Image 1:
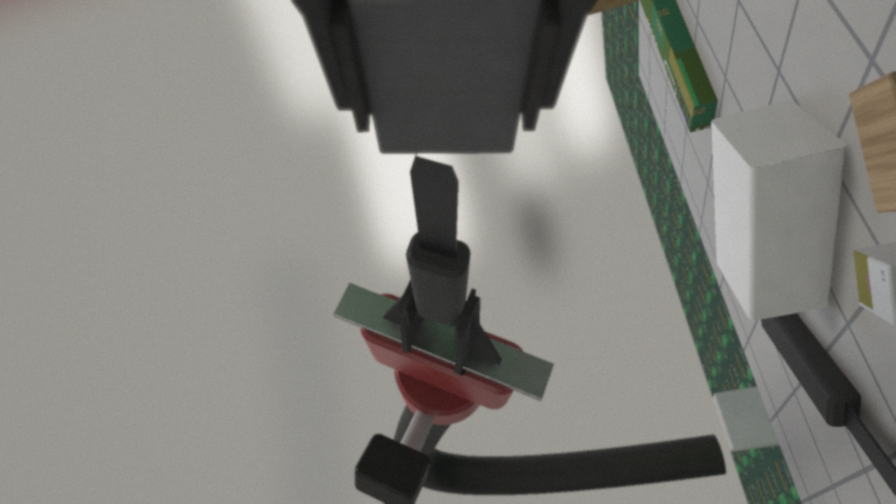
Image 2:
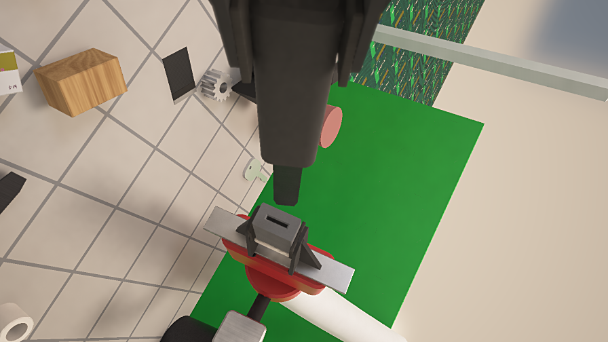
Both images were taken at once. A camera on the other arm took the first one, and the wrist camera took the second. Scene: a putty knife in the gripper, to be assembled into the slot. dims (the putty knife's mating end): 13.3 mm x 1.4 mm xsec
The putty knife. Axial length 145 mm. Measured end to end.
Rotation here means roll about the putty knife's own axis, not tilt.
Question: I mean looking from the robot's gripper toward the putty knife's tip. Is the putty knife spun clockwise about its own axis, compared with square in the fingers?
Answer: yes

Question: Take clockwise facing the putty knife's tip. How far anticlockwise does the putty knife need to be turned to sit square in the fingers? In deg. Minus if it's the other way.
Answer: -4

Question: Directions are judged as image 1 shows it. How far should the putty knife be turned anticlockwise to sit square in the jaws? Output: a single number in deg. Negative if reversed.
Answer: -4

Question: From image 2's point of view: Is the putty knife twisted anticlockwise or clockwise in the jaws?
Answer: clockwise
